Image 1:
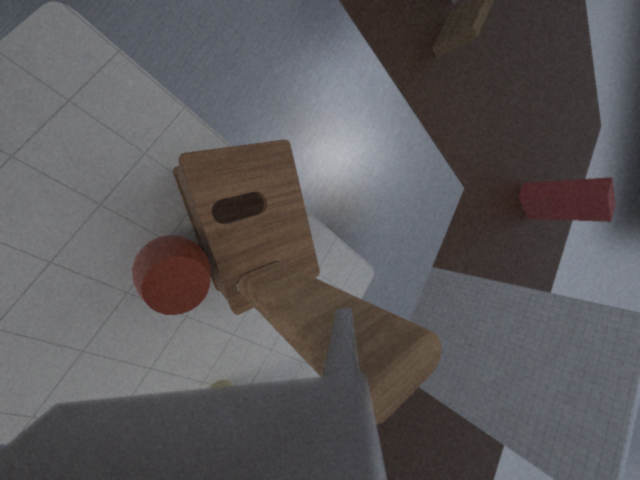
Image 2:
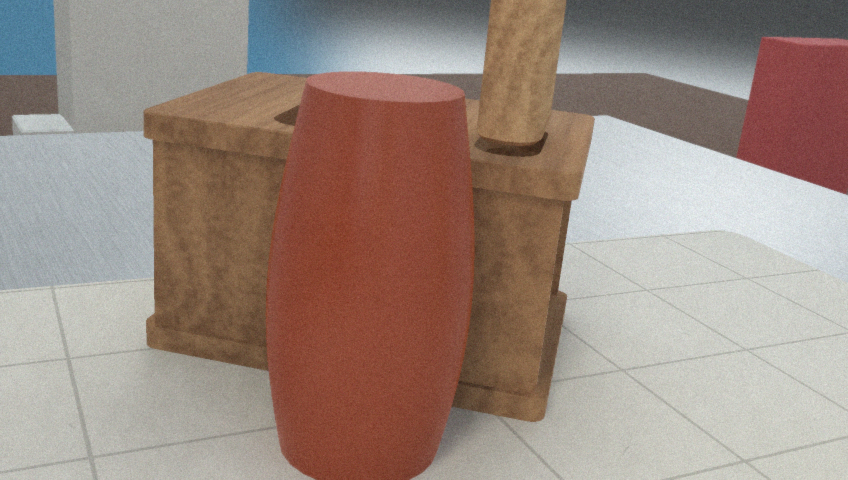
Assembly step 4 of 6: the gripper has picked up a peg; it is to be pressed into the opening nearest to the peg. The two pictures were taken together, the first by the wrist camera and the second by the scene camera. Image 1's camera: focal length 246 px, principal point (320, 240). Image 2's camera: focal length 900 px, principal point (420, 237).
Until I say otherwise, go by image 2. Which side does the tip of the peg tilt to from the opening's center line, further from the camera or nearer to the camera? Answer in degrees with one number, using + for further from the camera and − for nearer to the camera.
0

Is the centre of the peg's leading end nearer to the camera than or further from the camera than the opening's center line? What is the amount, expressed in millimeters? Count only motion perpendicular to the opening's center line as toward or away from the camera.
0.0 mm

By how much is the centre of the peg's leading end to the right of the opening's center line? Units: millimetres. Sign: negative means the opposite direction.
0.0

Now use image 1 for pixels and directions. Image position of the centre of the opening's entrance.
(262, 277)

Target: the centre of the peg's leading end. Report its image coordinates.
(263, 278)

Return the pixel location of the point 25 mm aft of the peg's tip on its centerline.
(276, 286)

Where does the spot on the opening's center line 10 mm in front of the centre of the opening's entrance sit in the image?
(266, 280)

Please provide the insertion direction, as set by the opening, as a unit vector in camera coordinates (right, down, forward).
[-0.55, -0.11, 0.83]

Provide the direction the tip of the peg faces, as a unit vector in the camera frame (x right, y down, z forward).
[-0.55, -0.12, 0.83]

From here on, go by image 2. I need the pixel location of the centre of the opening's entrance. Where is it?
(512, 139)

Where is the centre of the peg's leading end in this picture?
(513, 129)

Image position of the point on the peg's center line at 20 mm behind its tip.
(522, 58)

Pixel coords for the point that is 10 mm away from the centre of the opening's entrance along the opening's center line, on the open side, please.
(517, 104)

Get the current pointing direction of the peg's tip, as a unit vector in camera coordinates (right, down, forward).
[-0.09, 0.94, 0.34]

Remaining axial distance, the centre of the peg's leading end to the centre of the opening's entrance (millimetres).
2.7 mm

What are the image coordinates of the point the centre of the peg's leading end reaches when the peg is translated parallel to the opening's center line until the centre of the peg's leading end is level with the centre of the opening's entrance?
(512, 139)

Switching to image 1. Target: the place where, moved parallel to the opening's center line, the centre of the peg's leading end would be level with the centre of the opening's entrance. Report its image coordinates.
(262, 277)

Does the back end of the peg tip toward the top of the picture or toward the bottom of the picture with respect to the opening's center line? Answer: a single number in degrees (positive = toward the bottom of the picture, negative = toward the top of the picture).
0

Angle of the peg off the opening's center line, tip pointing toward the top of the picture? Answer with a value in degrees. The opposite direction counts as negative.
0
